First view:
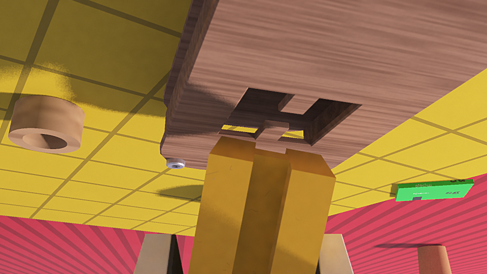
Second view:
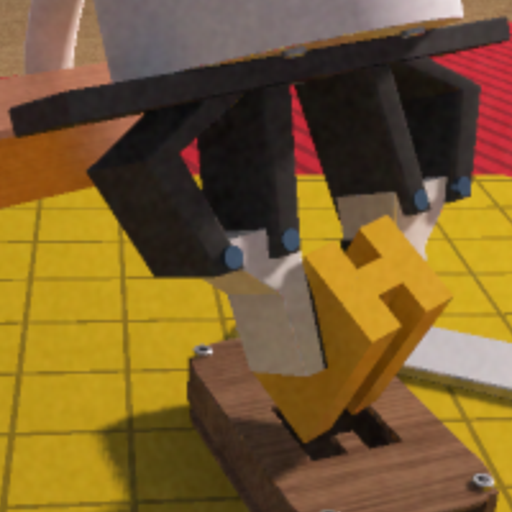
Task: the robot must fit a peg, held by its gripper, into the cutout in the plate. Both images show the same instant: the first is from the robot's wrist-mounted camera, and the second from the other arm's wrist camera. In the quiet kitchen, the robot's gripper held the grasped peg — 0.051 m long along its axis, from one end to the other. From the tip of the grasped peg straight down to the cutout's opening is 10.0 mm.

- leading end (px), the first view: (271, 154)
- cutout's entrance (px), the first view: (284, 121)
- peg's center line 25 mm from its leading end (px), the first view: (249, 267)
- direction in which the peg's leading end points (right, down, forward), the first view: [0.18, -0.97, -0.15]
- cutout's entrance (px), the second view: (335, 423)
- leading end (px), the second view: (313, 384)
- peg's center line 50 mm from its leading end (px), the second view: (379, 277)
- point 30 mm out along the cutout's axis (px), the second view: (345, 317)
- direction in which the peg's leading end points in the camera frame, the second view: [-0.23, 0.51, 0.83]
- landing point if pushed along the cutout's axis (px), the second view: (310, 418)
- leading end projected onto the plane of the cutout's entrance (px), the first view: (270, 110)

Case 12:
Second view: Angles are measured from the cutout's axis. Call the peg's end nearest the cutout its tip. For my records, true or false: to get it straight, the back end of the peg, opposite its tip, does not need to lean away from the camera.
False

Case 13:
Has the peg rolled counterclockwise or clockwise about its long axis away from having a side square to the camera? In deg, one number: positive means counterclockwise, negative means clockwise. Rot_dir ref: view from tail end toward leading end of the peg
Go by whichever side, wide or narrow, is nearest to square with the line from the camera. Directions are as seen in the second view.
-25

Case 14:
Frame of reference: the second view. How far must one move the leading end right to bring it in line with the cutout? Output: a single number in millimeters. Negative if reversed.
6

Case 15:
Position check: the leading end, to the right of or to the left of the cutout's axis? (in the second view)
left

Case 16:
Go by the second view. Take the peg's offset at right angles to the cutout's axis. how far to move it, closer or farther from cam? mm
closer, 1 mm

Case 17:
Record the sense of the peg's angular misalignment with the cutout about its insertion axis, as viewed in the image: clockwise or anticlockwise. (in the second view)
anticlockwise

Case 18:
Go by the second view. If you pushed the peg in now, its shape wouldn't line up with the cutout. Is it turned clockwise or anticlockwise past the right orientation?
It's turned anticlockwise past it.

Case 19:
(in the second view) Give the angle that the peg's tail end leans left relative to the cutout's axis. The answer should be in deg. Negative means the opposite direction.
-14

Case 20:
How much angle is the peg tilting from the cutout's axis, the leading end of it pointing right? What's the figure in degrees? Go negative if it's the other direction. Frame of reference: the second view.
-14
